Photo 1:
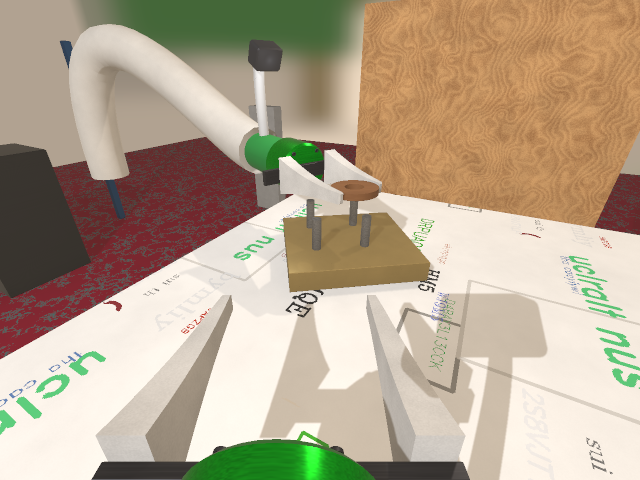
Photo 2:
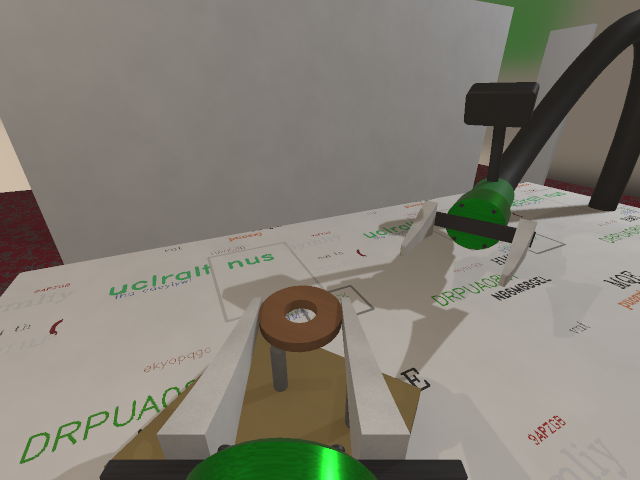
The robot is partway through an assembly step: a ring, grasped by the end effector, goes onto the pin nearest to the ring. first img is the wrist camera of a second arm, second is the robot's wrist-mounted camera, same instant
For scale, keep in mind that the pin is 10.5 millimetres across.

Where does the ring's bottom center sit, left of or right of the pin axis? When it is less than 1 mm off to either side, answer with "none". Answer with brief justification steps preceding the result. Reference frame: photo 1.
Bottom at (354, 193), pin at (366, 215)
Gap along the axis ≈ 28.6 mm
Pushed straight on, it lands at (352, 218)
Its miss has a component of 14.1 px left
Scale that way ≈ 0.91 px/mm
Offset = 14.1 / 0.91 = 15.5 mm
Answer: Left

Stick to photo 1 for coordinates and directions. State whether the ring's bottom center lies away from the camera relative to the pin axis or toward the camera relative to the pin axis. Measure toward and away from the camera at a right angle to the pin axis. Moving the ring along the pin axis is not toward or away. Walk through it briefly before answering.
Photo 1: bottom at (354, 193), pin at (366, 215)
Photo 2: bottom at (300, 319), pin at (277, 347)
Let g be the gap along the axis, d the offset away from photo 1's camera, and s the offset to the right in photo 1
s ≈ -15.5 mm
In photo 1 it looks 22.8 mm out along the axis: 0.92 g + 0.4 d + 0.01 s = 22.8
In photo 2 it looks 15.6 mm across the axis (right is positive): -0.83 d - 0.56 s = 15.6
Solving: g = 28.6 mm, d = -8.3 mm
Answer: Toward
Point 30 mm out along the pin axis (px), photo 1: (369, 190)
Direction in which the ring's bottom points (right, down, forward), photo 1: [0.02, 0.90, 0.44]
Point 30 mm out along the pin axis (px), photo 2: (274, 312)
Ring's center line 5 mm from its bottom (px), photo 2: (300, 313)
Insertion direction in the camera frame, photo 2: [0.00, 0.90, 0.44]
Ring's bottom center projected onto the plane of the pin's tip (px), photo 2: (302, 353)
